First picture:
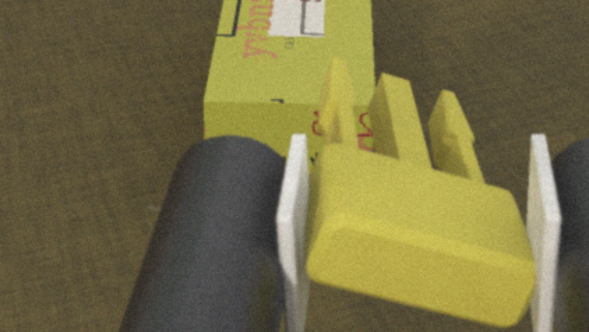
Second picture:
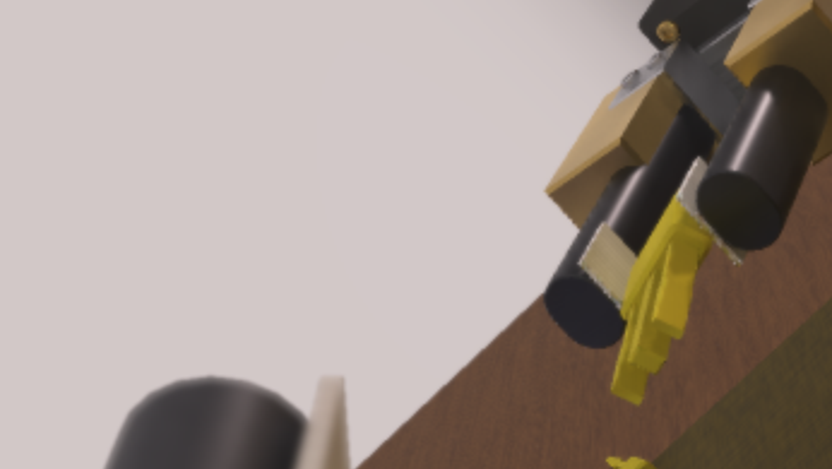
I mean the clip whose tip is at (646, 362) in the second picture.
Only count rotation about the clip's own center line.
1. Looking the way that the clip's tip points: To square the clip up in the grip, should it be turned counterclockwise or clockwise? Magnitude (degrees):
Counterclockwise, 21.1 deg
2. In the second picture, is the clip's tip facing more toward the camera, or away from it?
Toward
